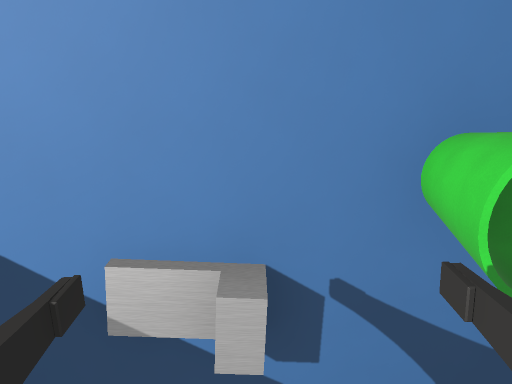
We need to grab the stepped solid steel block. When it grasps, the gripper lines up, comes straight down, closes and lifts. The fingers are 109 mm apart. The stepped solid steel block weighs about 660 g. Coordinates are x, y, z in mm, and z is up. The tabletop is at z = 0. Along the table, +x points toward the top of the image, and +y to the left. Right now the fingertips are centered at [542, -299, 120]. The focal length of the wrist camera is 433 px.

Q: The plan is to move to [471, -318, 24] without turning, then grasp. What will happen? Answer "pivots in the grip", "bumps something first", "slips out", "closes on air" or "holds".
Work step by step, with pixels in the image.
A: Open fingertips: [195, 324] and [389, 317]
Their height above the table: 24 mm
Way in: clear.
The fingers overlap it by 19 mm from their tips.
Width at the pads: 25 mm
Once gripped, the pads press on it head-on.
Weight: about 660 g
Center of mass: [208, 308], 20 mm horizontally from the middle of where it's gripped
The pads can hold that.
Answer: holds

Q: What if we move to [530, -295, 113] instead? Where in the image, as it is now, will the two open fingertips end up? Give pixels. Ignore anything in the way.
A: [82, 312] and [415, 300]

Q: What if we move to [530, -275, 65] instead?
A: [80, 256] and [330, 247]
